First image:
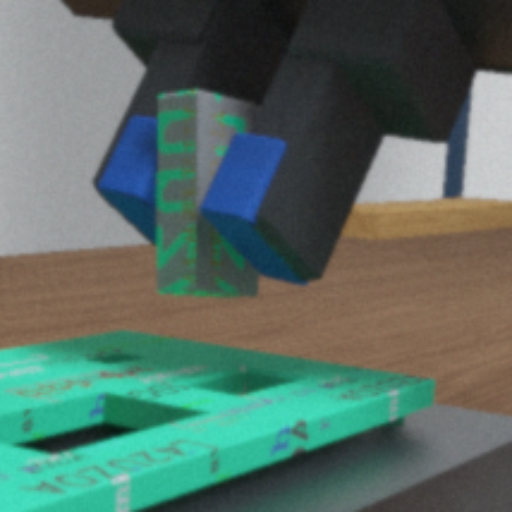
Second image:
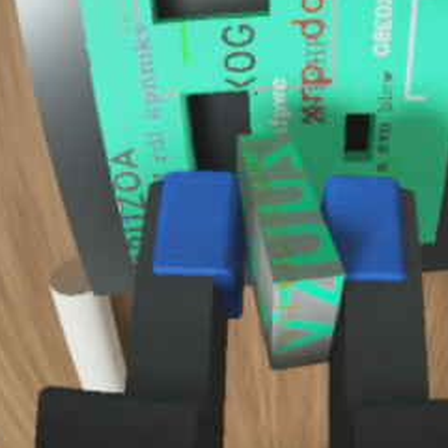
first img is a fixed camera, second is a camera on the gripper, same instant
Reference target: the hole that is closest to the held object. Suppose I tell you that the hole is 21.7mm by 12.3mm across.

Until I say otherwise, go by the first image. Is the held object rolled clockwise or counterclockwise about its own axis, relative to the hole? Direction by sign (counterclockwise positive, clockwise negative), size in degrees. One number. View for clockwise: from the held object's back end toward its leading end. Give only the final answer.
-4
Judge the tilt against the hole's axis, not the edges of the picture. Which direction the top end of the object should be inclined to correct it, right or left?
It should be inclined to the right.
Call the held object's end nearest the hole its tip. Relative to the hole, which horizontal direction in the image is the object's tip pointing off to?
Right
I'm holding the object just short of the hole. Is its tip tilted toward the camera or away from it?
Toward the camera.
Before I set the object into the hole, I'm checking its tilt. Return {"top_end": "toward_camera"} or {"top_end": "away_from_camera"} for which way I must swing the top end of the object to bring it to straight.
{"top_end": "toward_camera"}
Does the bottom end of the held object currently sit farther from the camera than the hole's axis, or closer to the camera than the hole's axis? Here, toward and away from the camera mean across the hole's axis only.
Farther
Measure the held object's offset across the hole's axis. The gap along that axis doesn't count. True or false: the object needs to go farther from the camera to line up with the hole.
False
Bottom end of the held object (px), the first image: [208, 295]
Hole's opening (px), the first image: [242, 380]
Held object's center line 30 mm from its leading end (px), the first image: [210, 117]
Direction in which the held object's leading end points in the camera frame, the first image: [-0.01, 1.00, 0.07]
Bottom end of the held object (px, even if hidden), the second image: [261, 176]
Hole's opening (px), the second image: [220, 145]
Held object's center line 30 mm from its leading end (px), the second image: [300, 312]
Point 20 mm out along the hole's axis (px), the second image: [216, 200]
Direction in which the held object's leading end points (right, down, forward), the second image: [-0.26, -0.68, 0.69]
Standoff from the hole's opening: 13.7 mm
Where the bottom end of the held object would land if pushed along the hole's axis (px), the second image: [259, 141]
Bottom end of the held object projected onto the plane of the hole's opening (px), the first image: [204, 374]
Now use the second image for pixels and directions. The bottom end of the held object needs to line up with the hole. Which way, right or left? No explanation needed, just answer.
Left
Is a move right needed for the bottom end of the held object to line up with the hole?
No
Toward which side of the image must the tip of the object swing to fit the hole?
Right
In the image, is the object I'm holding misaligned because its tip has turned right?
No
